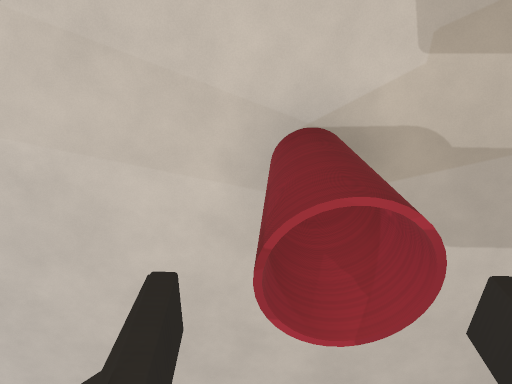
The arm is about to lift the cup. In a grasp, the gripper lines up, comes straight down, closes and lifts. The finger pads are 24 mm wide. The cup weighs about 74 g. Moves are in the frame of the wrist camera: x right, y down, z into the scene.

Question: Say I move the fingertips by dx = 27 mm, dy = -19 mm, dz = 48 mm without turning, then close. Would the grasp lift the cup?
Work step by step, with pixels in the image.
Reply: Open fingertips: [261, 230] and [471, 233]
Their height above the table: 80 mm
Way in: a finger hits the cup at [260, 295].
Answer: No.

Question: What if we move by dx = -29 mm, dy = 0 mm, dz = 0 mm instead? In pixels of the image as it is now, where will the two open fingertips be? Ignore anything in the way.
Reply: [94, 302] and [389, 306]

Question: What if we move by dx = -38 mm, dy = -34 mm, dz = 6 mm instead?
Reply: [74, 198] and [357, 202]

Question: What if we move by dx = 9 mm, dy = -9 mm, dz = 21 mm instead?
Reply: [216, 262] and [466, 265]

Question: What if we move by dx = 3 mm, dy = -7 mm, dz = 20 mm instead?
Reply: [200, 268] and [453, 272]
